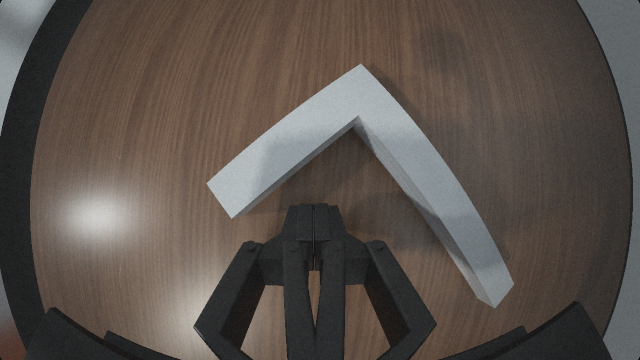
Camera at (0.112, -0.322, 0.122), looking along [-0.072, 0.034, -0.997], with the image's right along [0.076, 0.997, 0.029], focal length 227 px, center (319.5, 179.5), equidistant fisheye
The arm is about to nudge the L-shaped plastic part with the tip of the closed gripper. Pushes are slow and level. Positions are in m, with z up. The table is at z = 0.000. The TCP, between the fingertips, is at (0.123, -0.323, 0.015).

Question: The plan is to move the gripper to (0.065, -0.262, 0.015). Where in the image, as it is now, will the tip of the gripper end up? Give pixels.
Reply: (417, 99)

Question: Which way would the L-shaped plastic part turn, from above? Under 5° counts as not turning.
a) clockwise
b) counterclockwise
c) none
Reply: a

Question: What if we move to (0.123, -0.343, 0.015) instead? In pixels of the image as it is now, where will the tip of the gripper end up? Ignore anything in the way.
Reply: (271, 222)

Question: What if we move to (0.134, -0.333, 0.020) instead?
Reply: (294, 245)

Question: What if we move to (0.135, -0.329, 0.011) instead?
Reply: (302, 243)
